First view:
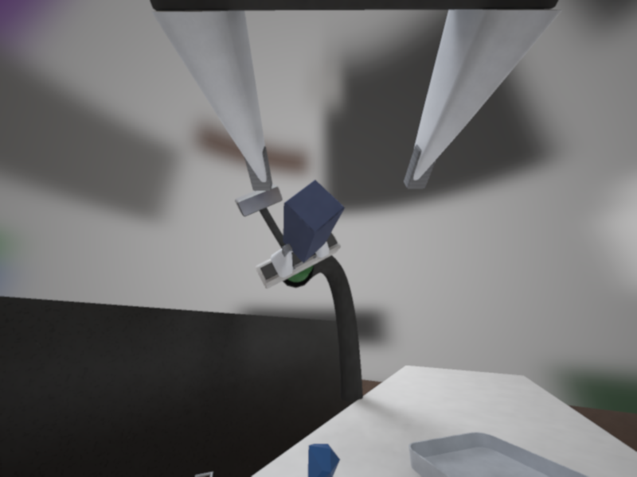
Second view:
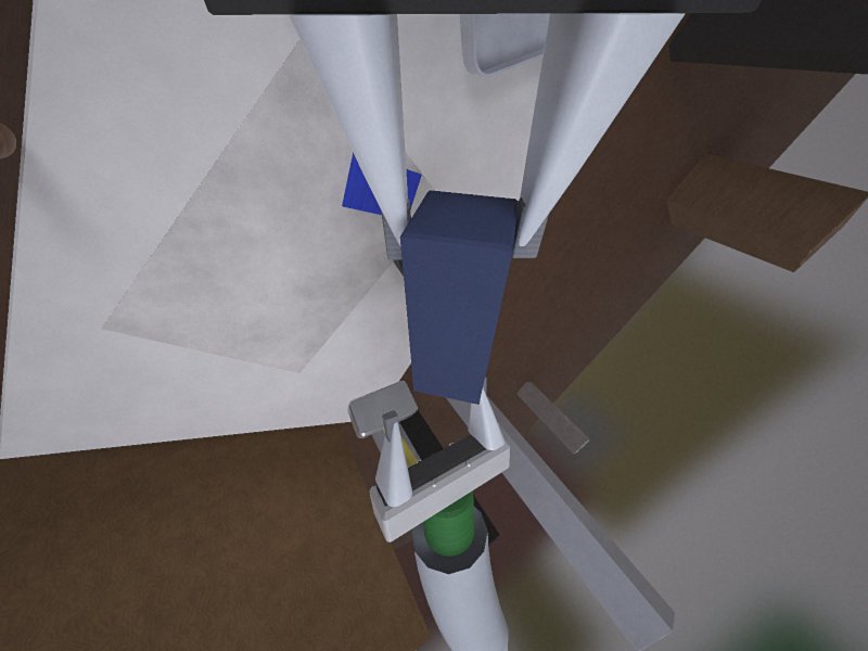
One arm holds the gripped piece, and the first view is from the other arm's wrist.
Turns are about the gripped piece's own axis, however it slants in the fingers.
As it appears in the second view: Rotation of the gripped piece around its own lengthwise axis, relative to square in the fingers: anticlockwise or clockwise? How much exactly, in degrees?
clockwise, 15°
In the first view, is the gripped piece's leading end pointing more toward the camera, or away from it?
toward
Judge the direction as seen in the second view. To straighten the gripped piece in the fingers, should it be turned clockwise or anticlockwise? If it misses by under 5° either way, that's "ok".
anticlockwise
